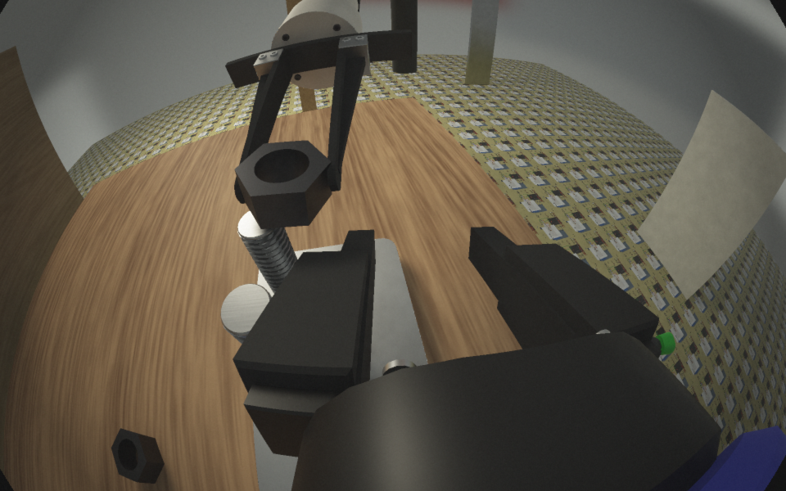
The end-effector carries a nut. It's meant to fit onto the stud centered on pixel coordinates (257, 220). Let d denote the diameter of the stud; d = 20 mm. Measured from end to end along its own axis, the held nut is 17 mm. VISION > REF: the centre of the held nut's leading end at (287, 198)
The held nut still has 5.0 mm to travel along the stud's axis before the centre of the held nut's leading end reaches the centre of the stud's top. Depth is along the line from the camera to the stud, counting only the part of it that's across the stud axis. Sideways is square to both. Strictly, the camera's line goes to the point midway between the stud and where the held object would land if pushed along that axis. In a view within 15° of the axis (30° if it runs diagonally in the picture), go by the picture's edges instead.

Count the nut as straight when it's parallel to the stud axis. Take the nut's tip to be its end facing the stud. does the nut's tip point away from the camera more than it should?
yes

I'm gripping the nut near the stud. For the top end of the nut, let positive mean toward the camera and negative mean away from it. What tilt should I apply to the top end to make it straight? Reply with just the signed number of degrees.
-7

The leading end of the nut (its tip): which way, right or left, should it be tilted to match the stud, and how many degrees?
Right, 5°

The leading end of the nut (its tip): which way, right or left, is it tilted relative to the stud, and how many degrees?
Left, 5°

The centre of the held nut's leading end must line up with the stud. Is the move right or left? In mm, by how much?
left, 14.9 mm

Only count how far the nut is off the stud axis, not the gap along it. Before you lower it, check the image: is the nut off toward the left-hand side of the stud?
No
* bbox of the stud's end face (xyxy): [238, 206, 277, 236]
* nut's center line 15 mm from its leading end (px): (282, 168)
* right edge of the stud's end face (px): (277, 212)
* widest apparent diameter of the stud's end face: 43 px
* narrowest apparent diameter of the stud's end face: 26 px
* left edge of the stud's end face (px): (238, 229)
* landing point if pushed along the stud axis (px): (290, 207)
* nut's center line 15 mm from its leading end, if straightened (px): (277, 167)
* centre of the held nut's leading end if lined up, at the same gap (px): (253, 212)
